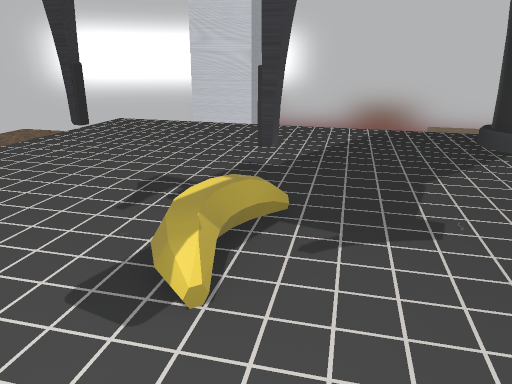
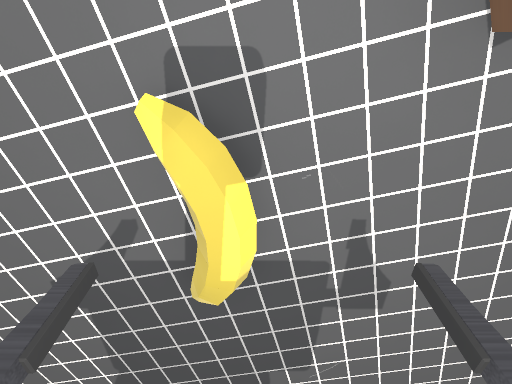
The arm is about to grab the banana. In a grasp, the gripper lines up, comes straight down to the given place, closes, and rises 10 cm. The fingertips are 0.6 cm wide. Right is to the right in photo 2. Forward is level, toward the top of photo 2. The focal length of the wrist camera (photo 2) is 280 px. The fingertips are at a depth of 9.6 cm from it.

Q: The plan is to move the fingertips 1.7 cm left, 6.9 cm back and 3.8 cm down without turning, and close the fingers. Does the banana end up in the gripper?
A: No.

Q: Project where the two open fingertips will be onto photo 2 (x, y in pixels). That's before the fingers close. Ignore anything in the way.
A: [132, 309] and [318, 309]

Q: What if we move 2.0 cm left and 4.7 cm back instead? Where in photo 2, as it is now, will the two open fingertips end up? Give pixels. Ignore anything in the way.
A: [81, 349] and [335, 349]

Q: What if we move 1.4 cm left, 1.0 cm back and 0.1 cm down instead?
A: [67, 287] and [364, 287]
